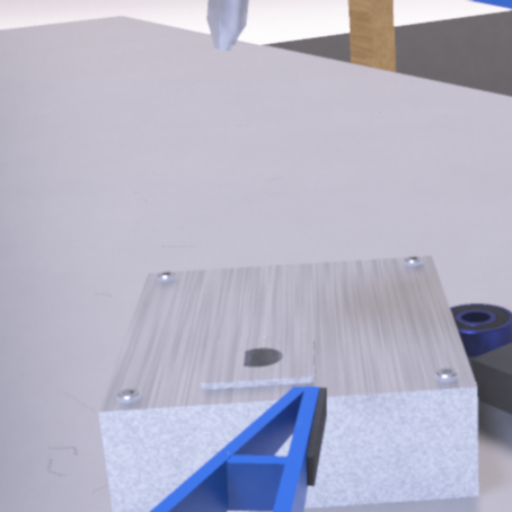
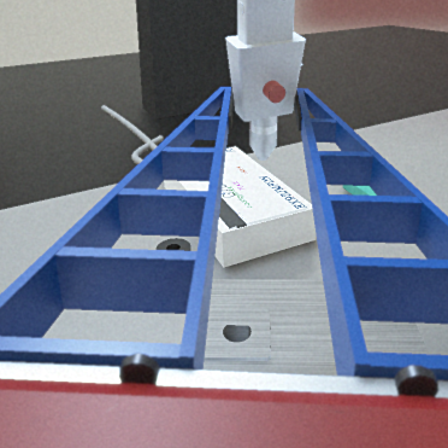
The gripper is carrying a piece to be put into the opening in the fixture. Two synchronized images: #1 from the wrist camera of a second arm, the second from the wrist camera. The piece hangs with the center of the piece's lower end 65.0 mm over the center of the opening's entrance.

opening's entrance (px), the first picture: (259, 357)
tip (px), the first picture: (222, 49)
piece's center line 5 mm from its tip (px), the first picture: (224, 24)
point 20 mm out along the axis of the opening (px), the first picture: (251, 271)
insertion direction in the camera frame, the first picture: [0.05, 0.93, 0.36]
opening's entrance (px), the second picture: (237, 331)
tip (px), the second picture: (262, 157)
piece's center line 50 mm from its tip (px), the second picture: (266, 17)
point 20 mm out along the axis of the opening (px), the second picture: (235, 281)
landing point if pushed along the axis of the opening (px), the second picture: (266, 326)
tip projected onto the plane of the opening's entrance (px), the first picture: (248, 339)
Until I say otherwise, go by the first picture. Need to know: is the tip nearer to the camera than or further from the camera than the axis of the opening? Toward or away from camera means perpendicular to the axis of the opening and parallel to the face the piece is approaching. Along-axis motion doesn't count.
further
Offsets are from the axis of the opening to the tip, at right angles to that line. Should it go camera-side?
Yes.
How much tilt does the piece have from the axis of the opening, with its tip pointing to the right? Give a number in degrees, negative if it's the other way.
-10
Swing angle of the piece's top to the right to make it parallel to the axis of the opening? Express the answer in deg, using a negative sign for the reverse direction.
-10
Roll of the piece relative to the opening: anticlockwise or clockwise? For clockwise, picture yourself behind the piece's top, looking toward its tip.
anticlockwise
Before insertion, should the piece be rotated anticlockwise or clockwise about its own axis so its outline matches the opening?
clockwise
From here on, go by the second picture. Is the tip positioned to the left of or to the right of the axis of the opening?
right
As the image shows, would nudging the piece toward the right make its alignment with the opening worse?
Yes
